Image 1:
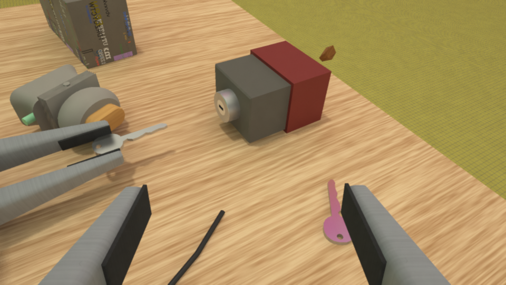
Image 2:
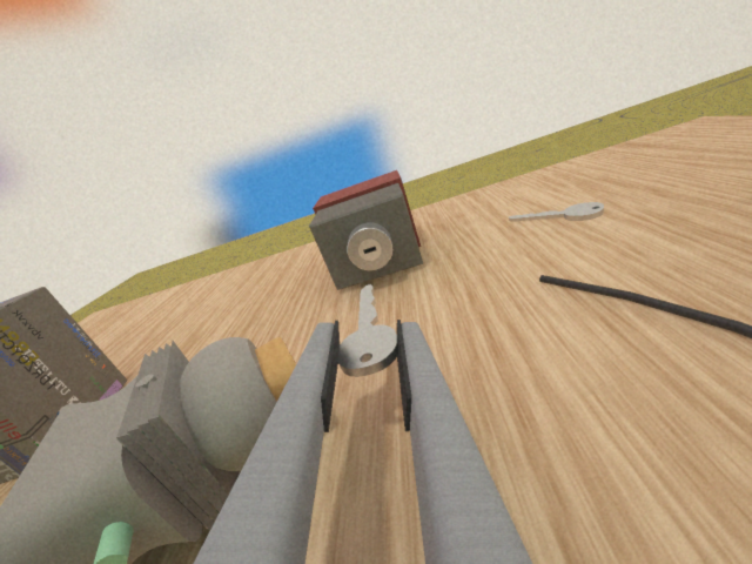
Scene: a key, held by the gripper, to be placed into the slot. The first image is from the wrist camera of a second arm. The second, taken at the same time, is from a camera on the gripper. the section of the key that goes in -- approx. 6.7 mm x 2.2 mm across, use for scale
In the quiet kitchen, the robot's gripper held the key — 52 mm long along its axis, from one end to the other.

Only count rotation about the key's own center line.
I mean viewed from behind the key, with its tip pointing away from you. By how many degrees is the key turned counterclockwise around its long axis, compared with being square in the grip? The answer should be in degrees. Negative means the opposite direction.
18.7
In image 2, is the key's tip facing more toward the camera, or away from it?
away
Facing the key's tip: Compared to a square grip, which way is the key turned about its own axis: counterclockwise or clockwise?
clockwise
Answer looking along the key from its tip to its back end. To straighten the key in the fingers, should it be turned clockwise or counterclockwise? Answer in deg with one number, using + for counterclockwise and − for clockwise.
18.7
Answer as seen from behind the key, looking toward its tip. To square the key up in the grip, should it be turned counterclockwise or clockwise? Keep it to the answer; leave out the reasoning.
clockwise
